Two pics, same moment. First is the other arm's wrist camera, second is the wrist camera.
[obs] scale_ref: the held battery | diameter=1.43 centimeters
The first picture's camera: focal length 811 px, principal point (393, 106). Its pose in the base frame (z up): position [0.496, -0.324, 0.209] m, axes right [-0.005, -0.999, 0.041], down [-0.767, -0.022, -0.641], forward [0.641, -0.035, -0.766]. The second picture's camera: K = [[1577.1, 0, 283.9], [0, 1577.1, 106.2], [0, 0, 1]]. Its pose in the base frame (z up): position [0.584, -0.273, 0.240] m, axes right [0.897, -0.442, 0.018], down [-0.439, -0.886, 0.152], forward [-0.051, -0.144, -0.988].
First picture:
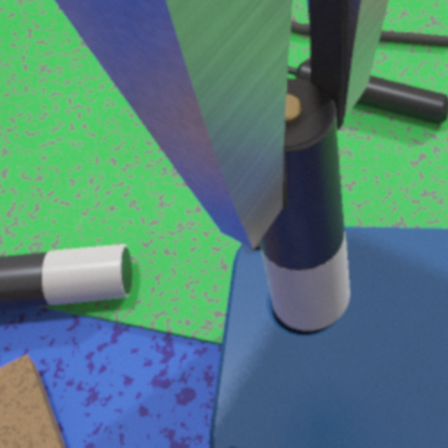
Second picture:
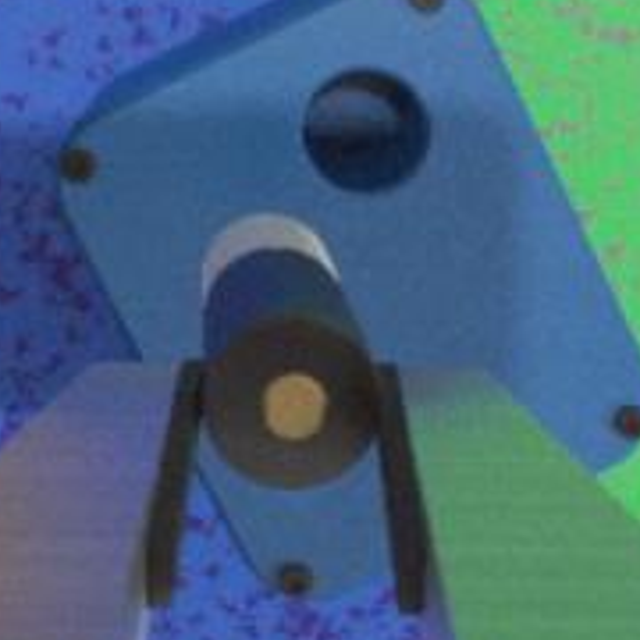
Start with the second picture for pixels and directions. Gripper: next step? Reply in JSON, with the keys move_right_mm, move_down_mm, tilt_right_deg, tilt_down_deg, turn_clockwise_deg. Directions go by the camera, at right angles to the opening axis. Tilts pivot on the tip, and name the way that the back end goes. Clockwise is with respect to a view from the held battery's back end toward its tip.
{"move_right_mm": 13.0, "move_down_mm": -10.3, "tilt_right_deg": -2, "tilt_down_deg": 4, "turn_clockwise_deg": 0}

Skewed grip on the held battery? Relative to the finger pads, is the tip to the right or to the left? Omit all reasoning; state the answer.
left

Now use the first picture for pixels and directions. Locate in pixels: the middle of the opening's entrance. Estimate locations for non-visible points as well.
(305, 300)

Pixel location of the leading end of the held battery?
(311, 295)

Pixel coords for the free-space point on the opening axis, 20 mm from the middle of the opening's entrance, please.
(301, 256)

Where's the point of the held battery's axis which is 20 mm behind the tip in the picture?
(302, 234)

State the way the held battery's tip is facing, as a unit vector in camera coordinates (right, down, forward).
[0.00, 0.69, 0.73]

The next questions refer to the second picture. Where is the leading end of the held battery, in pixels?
(266, 277)

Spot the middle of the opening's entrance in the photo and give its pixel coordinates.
(363, 132)

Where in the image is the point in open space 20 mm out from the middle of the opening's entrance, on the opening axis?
(375, 160)

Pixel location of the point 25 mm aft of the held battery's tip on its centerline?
(277, 330)

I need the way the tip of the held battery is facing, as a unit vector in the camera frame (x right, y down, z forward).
[-0.05, -0.09, 0.99]

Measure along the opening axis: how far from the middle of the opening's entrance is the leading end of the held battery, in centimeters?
3.4 cm

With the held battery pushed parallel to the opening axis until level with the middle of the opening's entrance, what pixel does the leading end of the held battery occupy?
(264, 210)

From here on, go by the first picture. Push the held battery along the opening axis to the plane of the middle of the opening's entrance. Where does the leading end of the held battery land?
(317, 369)

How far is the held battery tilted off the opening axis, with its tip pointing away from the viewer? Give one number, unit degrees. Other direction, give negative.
-4

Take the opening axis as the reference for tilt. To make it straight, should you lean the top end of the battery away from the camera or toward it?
toward
